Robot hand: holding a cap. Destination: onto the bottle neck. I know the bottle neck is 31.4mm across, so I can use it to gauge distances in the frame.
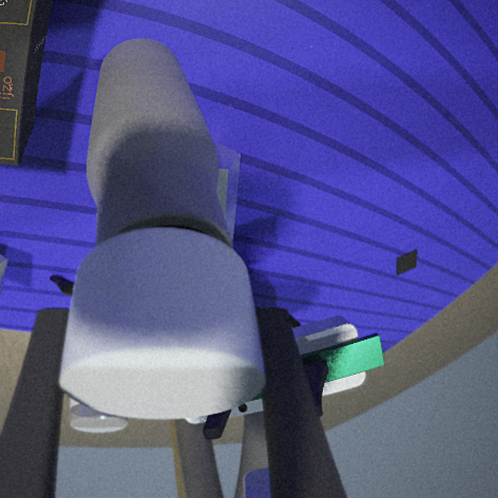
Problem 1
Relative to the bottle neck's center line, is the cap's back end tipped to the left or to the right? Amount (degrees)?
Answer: left, 5 degrees
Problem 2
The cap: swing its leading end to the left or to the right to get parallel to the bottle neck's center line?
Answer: left
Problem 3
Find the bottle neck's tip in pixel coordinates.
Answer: (165, 266)
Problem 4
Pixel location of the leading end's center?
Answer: (162, 289)
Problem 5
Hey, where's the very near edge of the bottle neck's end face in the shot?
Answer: (159, 216)
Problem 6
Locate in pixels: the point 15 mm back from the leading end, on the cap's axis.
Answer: (162, 353)
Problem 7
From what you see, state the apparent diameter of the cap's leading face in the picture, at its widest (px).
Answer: 172 px
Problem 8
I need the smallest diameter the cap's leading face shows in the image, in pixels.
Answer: 105 px
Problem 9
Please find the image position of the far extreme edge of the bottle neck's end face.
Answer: (169, 303)
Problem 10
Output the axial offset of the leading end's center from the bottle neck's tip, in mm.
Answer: 6.1 mm
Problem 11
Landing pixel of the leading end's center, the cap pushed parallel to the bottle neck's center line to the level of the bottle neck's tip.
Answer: (159, 267)
